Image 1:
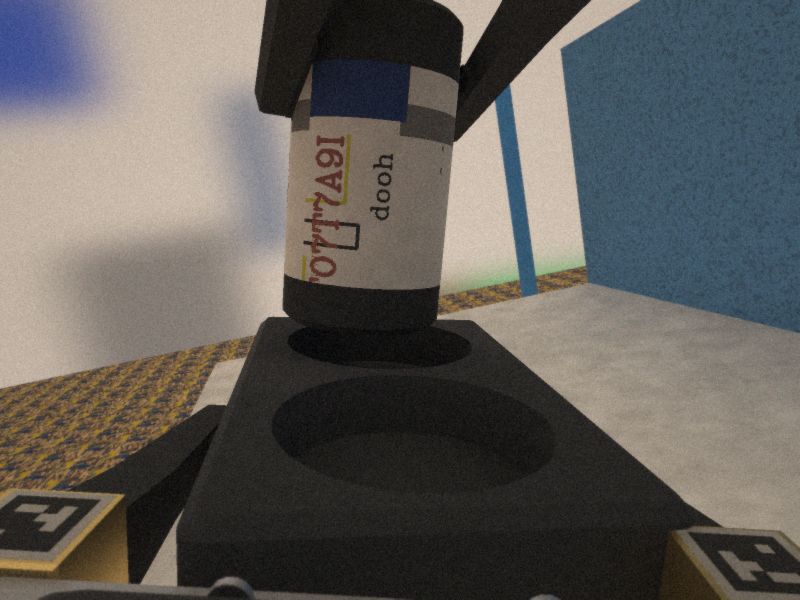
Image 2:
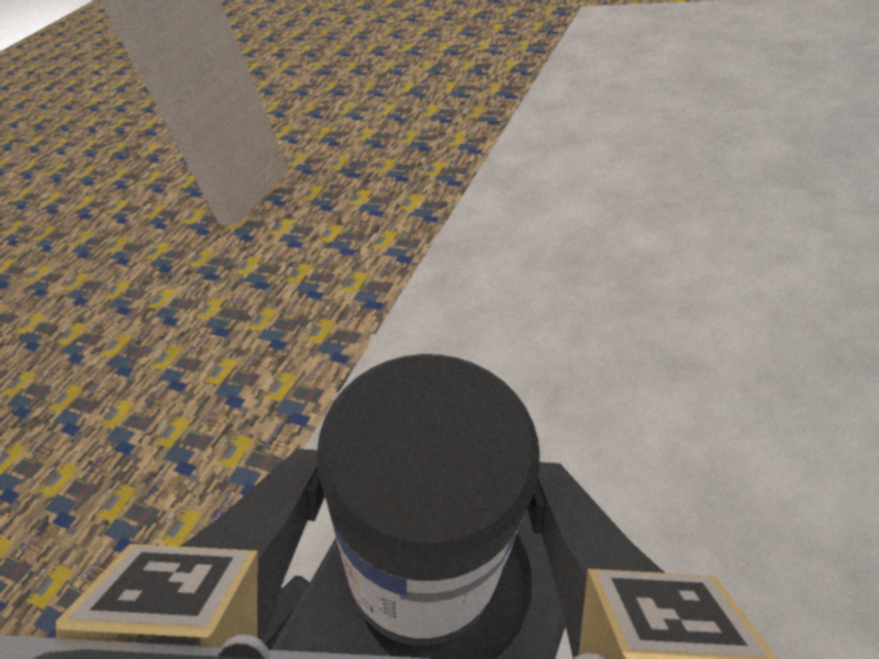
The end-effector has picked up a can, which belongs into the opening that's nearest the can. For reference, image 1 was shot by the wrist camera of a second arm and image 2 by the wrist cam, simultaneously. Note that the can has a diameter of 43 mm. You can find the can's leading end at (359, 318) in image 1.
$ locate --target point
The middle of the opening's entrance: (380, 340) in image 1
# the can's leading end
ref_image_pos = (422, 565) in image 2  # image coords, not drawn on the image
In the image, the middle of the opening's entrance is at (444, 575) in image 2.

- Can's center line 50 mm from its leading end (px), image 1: (372, 134)
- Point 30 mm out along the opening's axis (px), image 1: (384, 236)
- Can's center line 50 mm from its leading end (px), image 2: (426, 499)
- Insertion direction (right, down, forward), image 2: [0.00, 0.61, 0.79]
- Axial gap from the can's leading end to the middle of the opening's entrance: 7.0 mm
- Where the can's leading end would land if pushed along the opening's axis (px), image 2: (422, 572)
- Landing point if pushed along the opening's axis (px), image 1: (359, 342)
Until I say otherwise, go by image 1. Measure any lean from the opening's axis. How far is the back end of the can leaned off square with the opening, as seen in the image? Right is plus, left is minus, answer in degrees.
2°
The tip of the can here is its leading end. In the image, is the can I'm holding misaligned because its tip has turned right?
No
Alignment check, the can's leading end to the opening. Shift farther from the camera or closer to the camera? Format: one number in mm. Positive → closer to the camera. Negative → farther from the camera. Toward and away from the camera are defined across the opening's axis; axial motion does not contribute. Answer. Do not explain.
-2.6
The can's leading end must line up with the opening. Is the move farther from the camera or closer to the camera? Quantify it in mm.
Farther, 2.6 mm
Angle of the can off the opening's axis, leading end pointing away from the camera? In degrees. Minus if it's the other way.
-1
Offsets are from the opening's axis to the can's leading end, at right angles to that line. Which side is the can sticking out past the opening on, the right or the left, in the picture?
left
